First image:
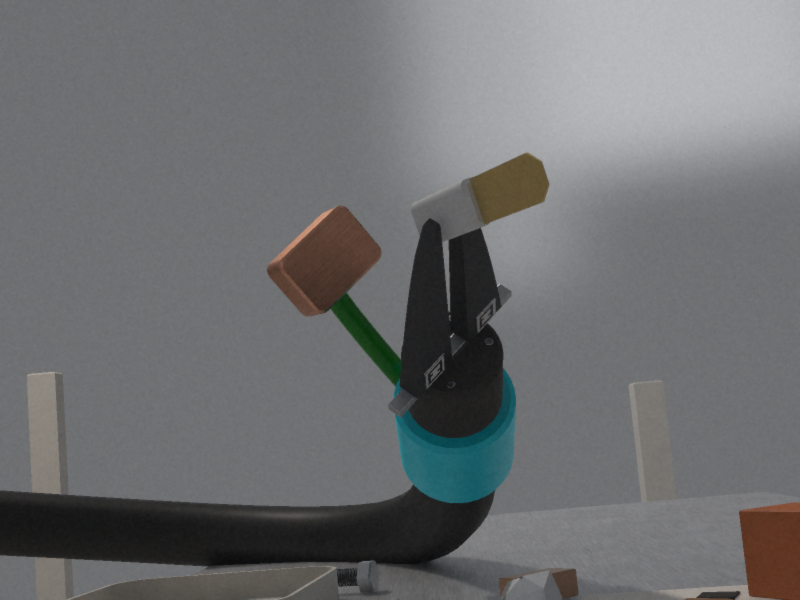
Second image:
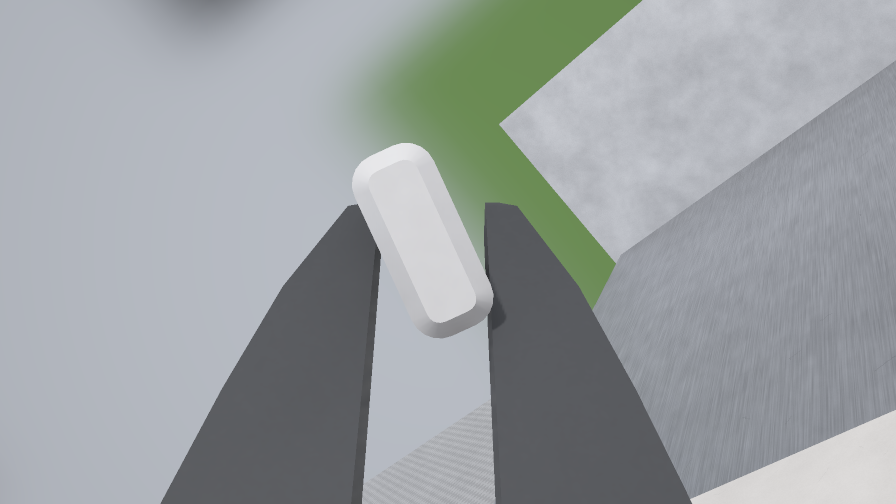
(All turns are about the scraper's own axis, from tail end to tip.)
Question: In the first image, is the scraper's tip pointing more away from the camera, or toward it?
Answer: toward

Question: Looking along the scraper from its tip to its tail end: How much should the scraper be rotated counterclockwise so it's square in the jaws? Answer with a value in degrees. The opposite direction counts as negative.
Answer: +25

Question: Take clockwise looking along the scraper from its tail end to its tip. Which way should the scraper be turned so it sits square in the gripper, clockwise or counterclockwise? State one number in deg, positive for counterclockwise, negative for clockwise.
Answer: -25
